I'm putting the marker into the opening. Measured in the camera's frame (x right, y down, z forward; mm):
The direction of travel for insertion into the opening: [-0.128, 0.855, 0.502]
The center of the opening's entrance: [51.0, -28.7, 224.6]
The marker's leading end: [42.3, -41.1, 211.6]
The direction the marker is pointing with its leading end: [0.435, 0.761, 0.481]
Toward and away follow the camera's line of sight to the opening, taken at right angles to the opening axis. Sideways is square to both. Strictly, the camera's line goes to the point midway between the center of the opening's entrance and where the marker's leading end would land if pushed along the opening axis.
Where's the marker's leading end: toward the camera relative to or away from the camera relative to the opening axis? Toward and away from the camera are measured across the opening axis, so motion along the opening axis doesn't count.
toward
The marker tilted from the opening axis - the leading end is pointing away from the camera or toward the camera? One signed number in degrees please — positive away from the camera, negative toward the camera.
+12
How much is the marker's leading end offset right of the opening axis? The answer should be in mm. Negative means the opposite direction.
-9.2
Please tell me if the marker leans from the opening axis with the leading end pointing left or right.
right
